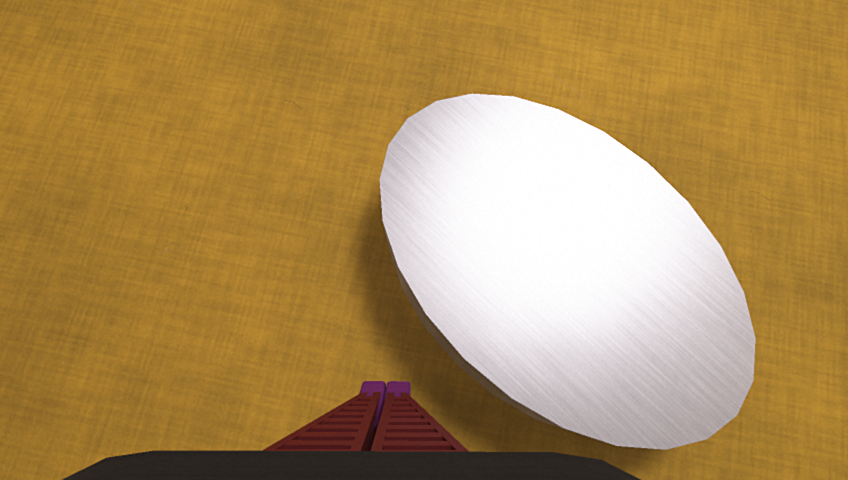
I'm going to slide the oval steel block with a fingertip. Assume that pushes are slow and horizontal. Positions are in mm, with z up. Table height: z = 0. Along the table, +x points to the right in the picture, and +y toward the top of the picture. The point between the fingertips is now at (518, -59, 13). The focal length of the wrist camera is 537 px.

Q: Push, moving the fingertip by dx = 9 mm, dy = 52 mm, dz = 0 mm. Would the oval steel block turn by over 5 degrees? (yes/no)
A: yes
